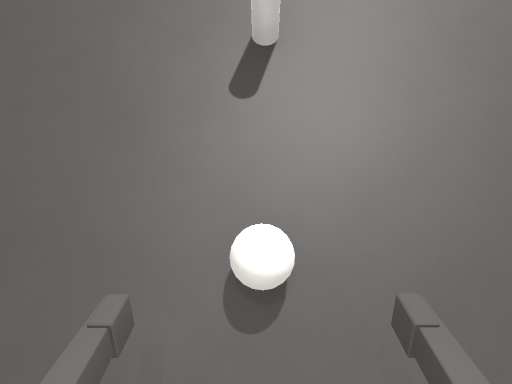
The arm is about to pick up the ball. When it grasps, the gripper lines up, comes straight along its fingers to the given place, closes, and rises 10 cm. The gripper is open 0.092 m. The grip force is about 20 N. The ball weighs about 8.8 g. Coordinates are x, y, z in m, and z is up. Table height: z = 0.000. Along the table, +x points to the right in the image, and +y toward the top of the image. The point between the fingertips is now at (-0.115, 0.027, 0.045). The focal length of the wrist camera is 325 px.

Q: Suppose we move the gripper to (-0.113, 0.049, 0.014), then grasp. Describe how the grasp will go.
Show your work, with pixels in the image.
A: Open fingertips: (169, 263) and (365, 262)
Their height above the table: 0.014 m
Way in: clear.
The fingers overlap it by 0.014 m from their tips.
Width at the pads: 0.029 m
Once gripped, the pads press on it about 15° from head-on.
Weight: about 8.8 g
Center of mass: (262, 256)
The pads can hold that.
Answer: It's held firmly, and lifts cleanly.
